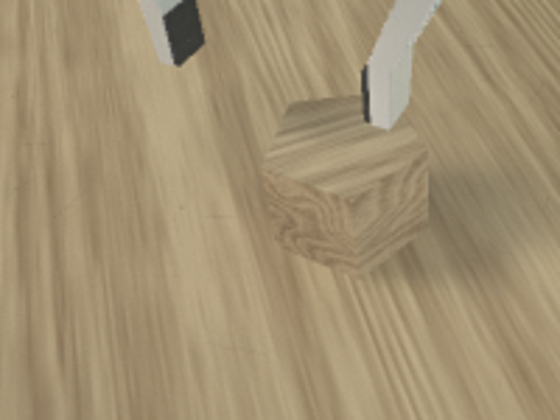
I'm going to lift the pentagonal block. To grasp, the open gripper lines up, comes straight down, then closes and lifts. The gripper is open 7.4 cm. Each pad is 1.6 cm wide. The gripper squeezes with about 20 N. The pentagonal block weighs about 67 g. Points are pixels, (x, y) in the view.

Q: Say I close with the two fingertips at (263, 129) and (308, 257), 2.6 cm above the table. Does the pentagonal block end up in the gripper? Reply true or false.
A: false
